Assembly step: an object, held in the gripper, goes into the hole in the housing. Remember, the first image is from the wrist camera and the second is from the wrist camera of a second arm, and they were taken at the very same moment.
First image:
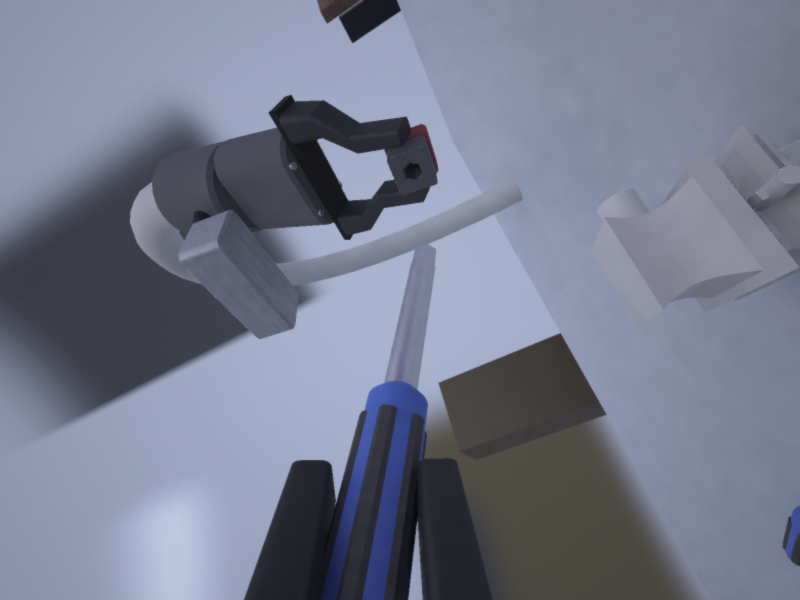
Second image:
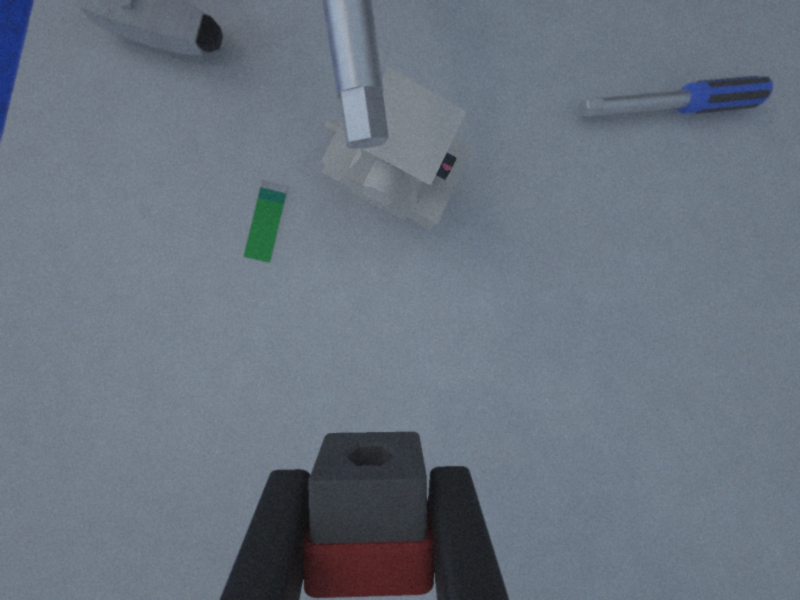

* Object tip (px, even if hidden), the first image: [425, 252]
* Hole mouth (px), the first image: [412, 172]
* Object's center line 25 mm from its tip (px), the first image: [418, 291]
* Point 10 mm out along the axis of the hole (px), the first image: [413, 181]
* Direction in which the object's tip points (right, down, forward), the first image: [0.16, -0.67, 0.73]
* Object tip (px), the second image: [367, 145]
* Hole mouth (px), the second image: [370, 453]
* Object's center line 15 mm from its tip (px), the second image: [356, 67]
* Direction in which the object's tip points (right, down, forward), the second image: [0.13, 0.96, 0.23]
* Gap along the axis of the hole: 6.75 cm
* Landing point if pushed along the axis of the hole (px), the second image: [371, 447]
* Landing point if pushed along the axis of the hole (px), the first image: [417, 170]
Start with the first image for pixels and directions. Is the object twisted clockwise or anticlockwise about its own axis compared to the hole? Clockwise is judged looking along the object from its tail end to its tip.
Clockwise
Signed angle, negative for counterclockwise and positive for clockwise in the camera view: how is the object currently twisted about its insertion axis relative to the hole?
18.9°
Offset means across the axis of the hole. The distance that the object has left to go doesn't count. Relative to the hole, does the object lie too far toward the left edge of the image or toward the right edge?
It lies too far toward the right edge.
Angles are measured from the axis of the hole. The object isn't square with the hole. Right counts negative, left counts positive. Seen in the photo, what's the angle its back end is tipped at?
9.5°
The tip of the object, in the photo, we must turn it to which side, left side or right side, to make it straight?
left
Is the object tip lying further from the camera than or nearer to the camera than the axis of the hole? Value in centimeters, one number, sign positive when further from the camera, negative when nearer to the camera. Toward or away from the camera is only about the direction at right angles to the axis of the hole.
-0.06
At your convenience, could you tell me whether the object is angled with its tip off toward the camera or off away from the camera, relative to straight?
Away
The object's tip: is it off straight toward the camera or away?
Away, by 5.6°.
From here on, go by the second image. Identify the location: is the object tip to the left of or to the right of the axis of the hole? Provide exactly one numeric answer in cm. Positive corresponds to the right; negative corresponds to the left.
0.02
